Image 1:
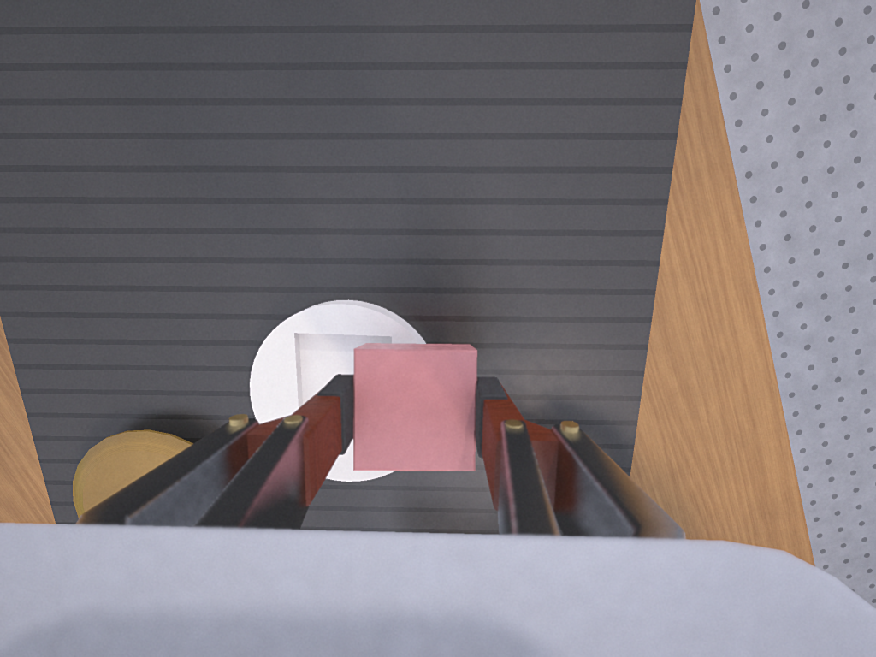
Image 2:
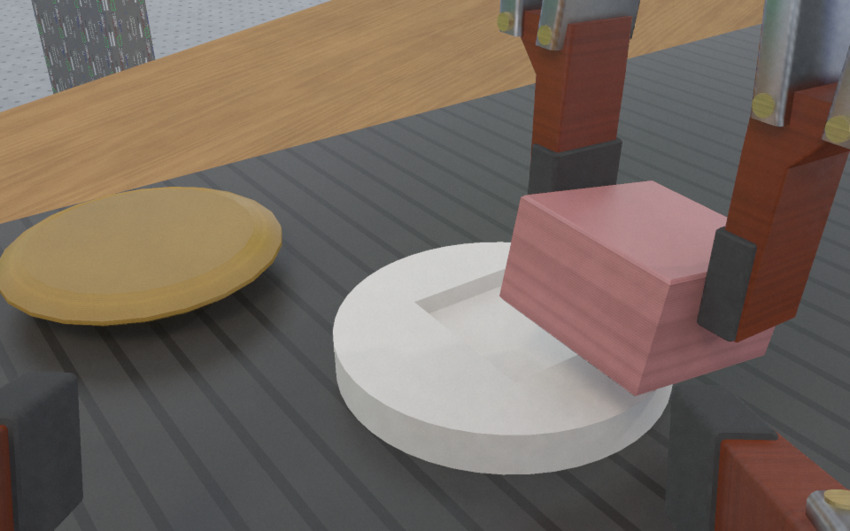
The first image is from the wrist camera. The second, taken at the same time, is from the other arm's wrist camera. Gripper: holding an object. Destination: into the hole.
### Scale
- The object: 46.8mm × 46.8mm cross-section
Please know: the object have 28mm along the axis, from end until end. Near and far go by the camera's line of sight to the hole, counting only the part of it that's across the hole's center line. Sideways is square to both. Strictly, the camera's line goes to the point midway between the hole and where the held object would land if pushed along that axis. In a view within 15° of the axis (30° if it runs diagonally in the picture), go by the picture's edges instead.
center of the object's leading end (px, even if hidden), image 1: (417, 394)
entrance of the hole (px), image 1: (344, 380)
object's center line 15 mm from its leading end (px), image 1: (416, 402)
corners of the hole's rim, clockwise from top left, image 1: (294, 332), (391, 336), (391, 426), (299, 422)
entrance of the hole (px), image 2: (528, 312)
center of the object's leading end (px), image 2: (629, 327)
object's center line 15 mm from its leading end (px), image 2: (645, 274)
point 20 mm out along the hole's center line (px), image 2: (530, 251)
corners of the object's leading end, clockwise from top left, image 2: (502, 299), (625, 275), (759, 356), (634, 396)
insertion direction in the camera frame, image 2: [0.02, 0.87, 0.50]
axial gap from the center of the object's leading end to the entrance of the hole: 1.5 cm
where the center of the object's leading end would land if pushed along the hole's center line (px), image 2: (623, 376)
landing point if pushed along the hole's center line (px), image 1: (419, 382)

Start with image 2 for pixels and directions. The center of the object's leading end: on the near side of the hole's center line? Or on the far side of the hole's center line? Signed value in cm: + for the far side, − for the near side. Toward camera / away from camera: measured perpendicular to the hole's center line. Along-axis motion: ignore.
-2.7

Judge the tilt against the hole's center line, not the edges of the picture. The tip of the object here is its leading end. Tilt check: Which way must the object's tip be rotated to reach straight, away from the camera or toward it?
The tip must be rotated 6° away from the camera.

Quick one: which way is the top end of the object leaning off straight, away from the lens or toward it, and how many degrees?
Away from the lens, 6°

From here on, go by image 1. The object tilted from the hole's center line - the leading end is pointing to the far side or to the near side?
far side
